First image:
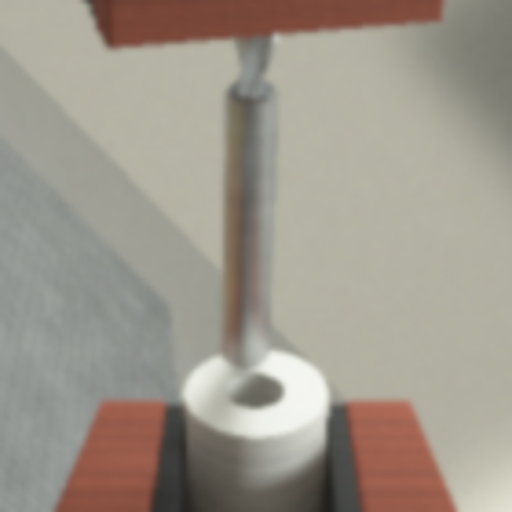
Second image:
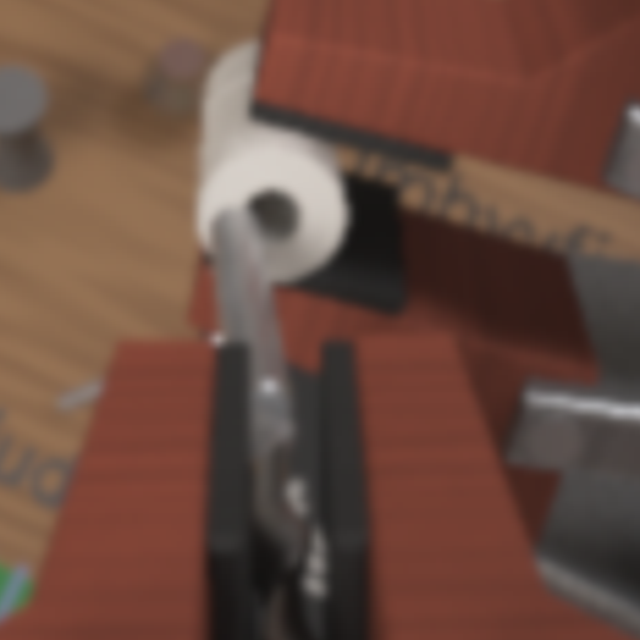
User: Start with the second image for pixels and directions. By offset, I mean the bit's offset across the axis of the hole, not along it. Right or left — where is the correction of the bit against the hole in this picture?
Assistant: Right

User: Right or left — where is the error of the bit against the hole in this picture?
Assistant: Left

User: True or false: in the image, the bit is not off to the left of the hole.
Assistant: False

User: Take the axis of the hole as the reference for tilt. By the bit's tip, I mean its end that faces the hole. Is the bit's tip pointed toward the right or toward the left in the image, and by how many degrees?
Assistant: Toward the left, 4°

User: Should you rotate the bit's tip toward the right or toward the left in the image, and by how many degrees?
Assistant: Toward the right, 4°

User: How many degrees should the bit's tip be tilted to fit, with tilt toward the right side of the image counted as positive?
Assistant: 4°
